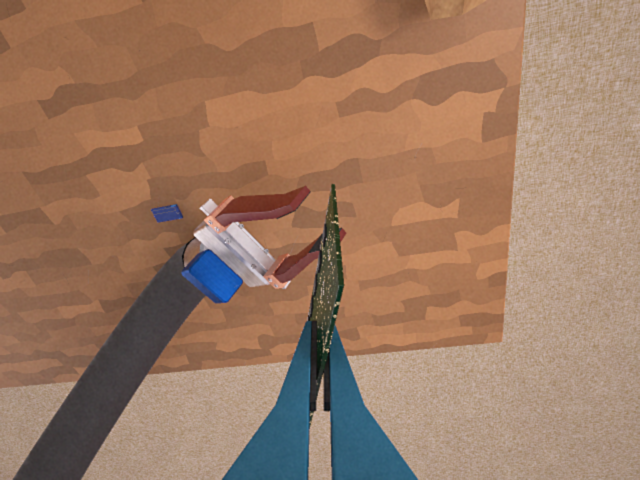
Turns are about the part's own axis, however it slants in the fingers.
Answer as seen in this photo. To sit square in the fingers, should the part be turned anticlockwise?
yes
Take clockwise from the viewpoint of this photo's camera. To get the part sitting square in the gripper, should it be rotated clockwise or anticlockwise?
anticlockwise
